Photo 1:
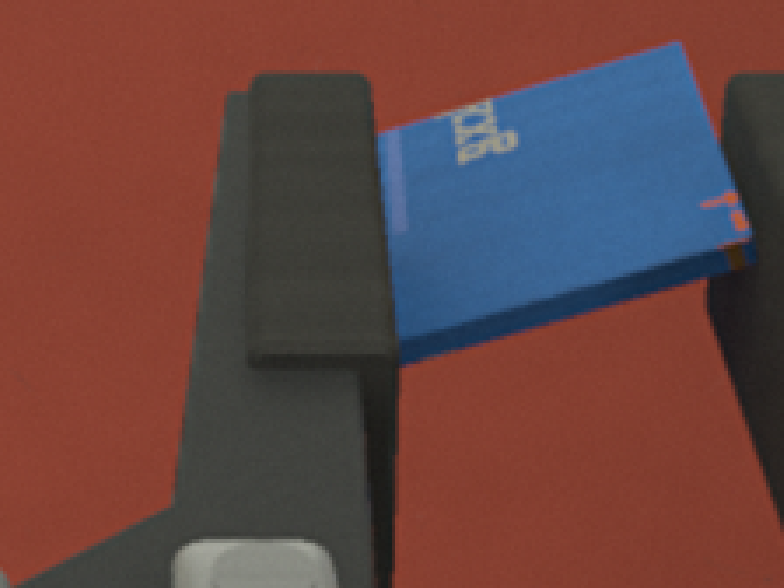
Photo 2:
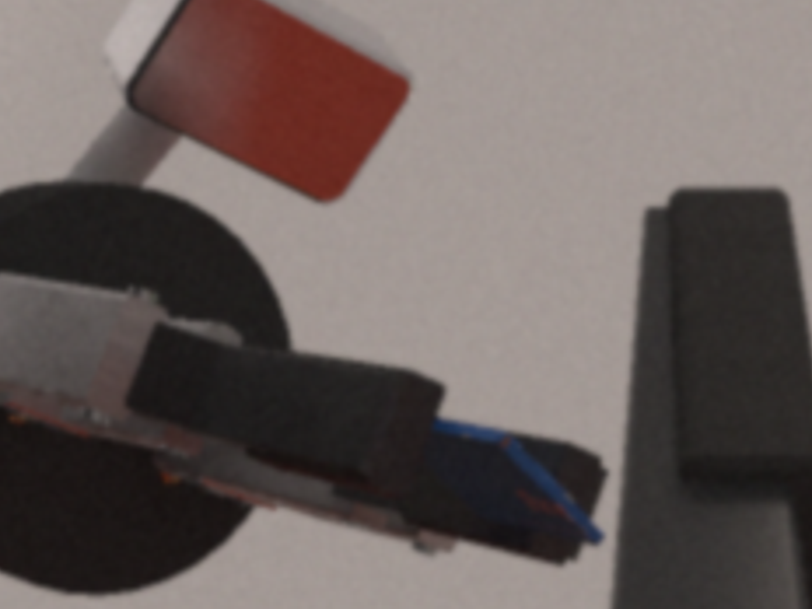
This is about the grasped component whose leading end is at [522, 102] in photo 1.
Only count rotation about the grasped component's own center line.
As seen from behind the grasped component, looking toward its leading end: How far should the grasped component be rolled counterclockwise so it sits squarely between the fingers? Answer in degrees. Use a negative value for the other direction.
-19
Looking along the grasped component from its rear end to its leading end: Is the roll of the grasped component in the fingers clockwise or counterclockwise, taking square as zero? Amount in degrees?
19° counterclockwise
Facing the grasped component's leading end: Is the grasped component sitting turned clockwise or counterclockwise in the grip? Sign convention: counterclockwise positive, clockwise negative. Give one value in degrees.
-19
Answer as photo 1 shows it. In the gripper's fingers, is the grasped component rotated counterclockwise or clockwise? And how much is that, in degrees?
19° counterclockwise
